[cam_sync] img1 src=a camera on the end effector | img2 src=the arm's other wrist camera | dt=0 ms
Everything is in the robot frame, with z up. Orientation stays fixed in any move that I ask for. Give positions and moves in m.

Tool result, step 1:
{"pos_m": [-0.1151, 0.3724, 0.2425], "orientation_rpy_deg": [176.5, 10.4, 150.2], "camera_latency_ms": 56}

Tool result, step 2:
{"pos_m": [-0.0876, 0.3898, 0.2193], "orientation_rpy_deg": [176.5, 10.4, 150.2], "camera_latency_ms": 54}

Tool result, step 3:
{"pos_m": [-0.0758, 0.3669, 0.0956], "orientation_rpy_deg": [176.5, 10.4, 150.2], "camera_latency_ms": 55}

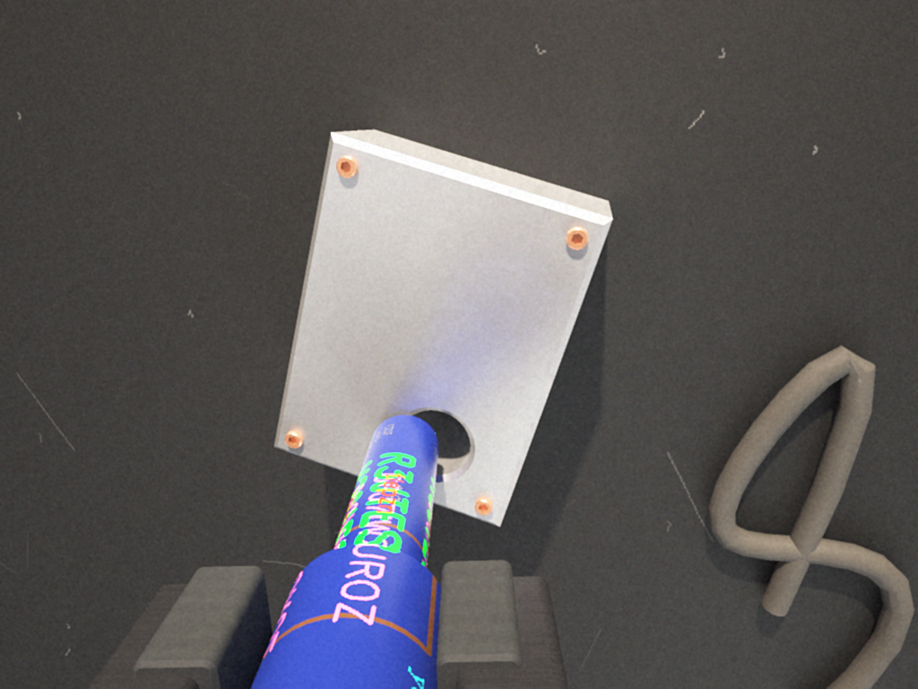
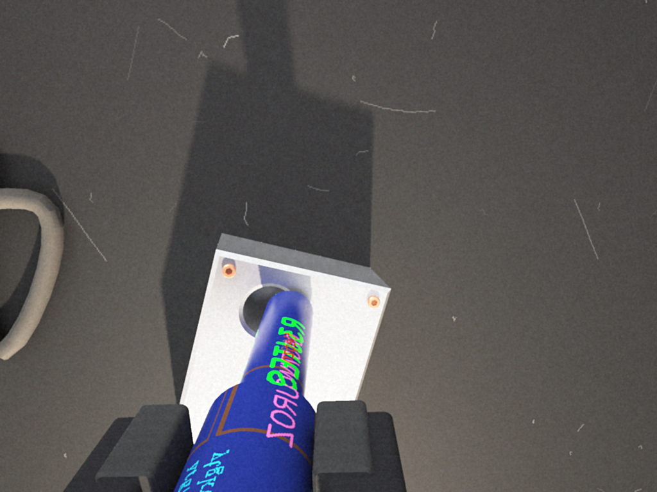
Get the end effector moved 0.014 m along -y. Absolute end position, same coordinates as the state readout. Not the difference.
[-0.0758, 0.3529, 0.0956]
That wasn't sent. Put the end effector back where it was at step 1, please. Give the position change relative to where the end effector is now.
[-0.0393, 0.0055, 0.1469]
